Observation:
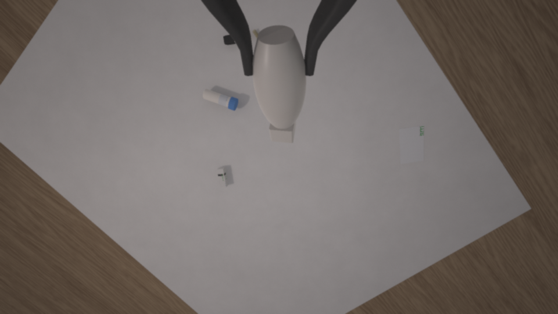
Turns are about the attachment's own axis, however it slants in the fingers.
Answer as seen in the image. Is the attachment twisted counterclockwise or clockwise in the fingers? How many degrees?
clockwise, 10°
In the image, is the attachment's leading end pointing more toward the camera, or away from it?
away
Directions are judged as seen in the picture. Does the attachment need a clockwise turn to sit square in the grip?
no
